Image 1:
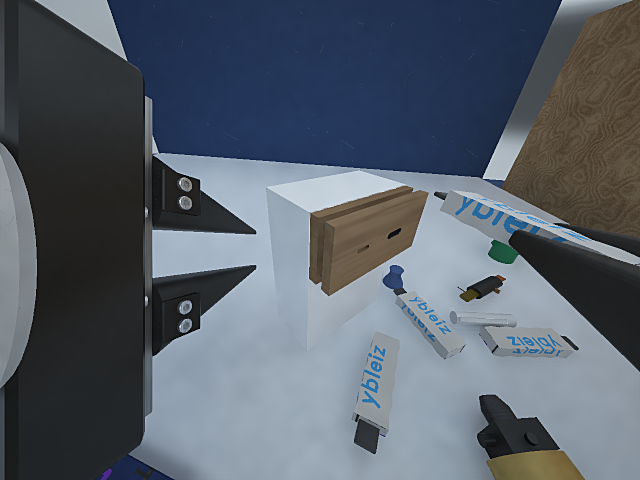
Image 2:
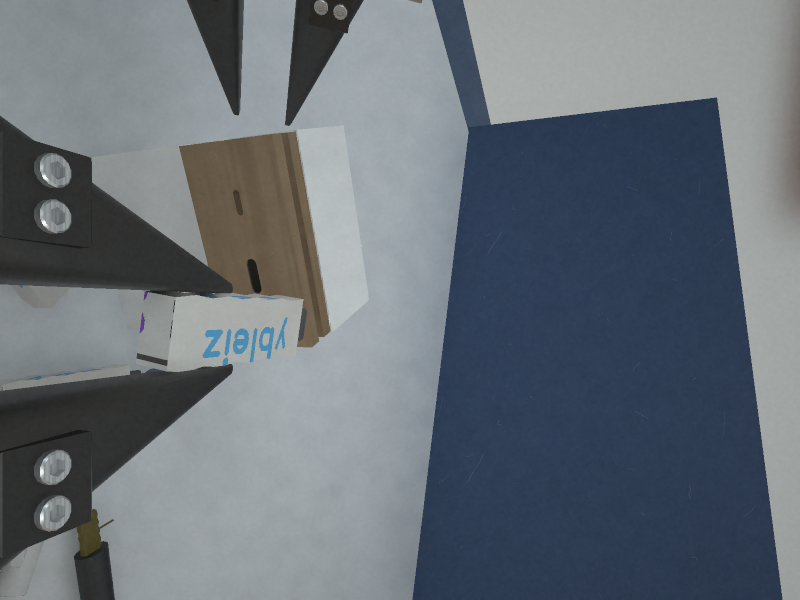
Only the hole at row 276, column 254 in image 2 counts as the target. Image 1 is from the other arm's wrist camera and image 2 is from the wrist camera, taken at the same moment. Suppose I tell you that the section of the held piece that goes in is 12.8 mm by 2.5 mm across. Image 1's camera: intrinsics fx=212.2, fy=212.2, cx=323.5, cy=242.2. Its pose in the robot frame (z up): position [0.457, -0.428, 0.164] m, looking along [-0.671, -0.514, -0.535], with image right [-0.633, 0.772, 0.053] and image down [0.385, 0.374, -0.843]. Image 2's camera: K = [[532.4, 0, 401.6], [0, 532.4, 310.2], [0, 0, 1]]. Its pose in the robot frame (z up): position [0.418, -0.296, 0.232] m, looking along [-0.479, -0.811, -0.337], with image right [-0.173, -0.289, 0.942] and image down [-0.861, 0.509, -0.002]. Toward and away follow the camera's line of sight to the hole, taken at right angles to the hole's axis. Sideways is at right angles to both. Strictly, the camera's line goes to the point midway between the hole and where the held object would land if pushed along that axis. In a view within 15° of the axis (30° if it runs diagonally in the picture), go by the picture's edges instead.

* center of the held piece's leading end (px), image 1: x=441, y=194
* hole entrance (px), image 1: x=394, y=233
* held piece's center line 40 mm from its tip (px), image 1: x=513, y=227
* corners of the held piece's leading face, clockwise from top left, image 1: x=435, y=191, x=449, y=193, x=447, y=197, x=433, y=195
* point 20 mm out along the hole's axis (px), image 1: x=423, y=247
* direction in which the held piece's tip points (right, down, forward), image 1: [-0.34, -0.53, 0.78]
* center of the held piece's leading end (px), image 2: x=302, y=324
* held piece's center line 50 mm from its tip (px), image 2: x=215, y=328
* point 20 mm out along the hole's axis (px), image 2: x=224, y=291
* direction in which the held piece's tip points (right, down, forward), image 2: [0.35, 0.00, 0.94]
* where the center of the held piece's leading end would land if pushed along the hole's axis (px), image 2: x=318, y=312
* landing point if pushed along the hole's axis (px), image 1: x=419, y=187
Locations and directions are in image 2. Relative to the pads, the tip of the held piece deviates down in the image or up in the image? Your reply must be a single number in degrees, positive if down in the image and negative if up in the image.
0
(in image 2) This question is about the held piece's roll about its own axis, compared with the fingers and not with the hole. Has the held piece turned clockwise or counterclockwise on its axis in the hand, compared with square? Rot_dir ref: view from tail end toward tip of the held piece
clockwise
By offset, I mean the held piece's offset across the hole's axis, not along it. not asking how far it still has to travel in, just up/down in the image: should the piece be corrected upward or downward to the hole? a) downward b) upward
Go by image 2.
b
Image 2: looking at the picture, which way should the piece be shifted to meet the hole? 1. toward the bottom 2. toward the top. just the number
2
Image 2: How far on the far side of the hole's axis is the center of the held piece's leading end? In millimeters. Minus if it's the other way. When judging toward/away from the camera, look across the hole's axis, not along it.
-17.2
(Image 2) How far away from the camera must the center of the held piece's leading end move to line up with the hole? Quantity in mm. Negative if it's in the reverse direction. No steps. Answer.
17.2
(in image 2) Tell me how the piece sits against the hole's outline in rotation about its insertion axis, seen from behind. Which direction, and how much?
Clockwise, 9 degrees
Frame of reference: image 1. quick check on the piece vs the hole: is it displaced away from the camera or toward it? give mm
away from the camera, 4.0 mm
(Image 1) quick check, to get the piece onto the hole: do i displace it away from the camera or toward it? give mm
toward the camera, 4.0 mm
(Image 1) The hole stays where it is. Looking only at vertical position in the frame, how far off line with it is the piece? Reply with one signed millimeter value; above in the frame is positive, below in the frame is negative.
+31.3 mm
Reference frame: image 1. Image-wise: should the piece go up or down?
Down
